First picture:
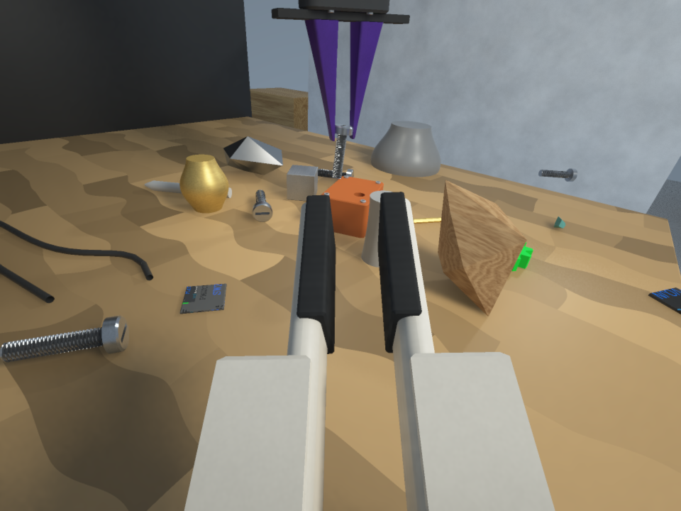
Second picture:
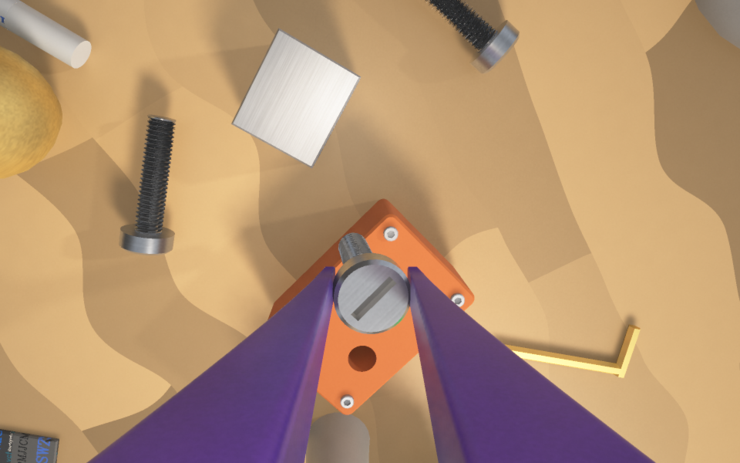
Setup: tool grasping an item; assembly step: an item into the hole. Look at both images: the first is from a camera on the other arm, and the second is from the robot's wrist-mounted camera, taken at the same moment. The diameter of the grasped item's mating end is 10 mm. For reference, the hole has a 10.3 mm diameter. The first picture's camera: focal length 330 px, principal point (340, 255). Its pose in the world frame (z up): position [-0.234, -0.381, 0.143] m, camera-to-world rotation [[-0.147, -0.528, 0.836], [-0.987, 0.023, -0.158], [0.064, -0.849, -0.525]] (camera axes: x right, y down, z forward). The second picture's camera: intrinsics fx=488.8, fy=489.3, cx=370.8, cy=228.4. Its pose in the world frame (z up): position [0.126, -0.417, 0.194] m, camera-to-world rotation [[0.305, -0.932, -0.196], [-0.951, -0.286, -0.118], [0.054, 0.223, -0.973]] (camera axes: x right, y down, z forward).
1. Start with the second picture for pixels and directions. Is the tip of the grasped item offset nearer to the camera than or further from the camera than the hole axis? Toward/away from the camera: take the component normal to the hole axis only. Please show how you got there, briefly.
The second picture: leading end at (352, 246), hole at (362, 358)
The first picture: leading end at (336, 177), hole at (359, 194)
Let g be the gap along the axis, d the offset away from the second picture's camera, and s the offset to the right in the second picture
s ≈ -0.4 mm
In the second picture it looks -36.7 mm out along the axis: 0.47 g + 0.88 d = -36.7
In the first picture it looks 14.6 mm out along the axis: 0.93 g - 0.29 d + 0.2 s = 14.6
Solving: g = 2.4 mm, d = -43.0 mm
So: Nearer
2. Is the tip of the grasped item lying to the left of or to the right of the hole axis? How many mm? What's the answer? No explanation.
0.4 mm left
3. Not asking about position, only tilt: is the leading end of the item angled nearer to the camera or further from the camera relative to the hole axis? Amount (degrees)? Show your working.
Leading end at (352, 246)
30 mm back along its center line: (363, 273)
If it were straight, that would be at (354, 274)
The difference has a component of 0.0 px further from the camera
At about 3.44 px/mm, that's 0.0 / 3.44 = 0.0 mm
Its back end leans asin(0.0 / 30) = 0° that way
So: 0°
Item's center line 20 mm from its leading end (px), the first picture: (339, 157)
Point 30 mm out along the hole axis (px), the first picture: (362, 162)
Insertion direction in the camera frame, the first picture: [-0.06, 0.85, 0.52]
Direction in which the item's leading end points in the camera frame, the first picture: [-0.14, 0.86, 0.49]
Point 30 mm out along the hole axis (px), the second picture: (365, 406)
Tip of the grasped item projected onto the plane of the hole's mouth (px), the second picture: (352, 244)
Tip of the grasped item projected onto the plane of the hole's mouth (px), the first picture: (336, 179)
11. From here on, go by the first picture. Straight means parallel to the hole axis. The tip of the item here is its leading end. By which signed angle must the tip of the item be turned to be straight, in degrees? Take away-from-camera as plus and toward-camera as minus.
+3°
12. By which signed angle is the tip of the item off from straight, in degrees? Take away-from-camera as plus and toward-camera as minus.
-3°
